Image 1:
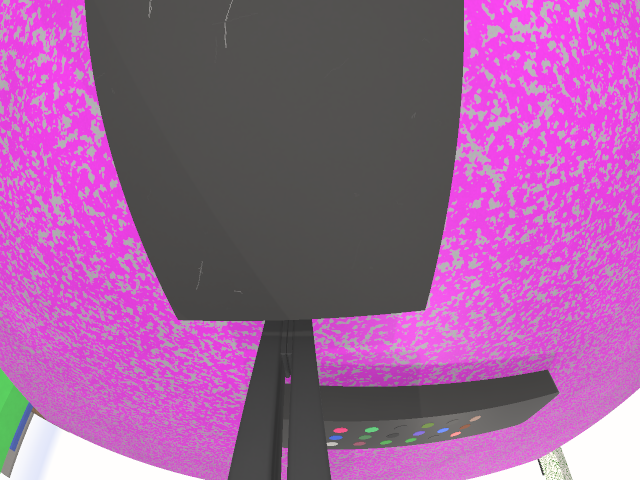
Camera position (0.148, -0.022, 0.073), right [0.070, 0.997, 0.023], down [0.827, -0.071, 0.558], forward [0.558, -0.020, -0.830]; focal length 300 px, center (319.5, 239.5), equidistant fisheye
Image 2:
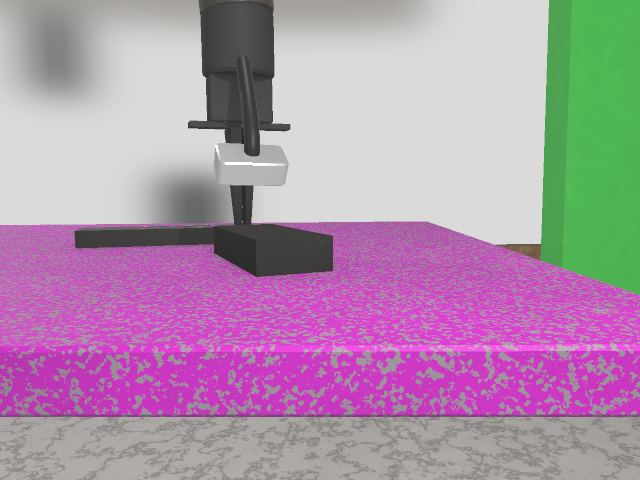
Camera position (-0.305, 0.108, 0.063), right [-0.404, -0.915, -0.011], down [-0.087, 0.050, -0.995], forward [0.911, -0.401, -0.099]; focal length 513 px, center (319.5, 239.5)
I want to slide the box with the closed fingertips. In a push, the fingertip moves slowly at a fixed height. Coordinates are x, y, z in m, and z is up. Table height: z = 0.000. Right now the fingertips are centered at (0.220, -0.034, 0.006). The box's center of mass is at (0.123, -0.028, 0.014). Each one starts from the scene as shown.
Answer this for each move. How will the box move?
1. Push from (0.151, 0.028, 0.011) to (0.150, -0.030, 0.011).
It slides, and turns clockwise by about 25° (seen from above).
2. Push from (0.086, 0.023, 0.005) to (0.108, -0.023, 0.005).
It slides, and turns counterclockwise by about 10° (seen from above).
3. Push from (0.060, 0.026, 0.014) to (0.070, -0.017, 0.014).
It slides, and turns counterclockwise by about 15° (seen from above).
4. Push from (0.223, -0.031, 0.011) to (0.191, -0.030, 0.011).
It slides along with almost no turn.
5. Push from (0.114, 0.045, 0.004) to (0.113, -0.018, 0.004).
It slides, and turns counterclockwise by about 5° (seen from above).
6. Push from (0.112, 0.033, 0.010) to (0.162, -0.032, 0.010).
It slides, and turns clockwise by about 25° (seen from above).
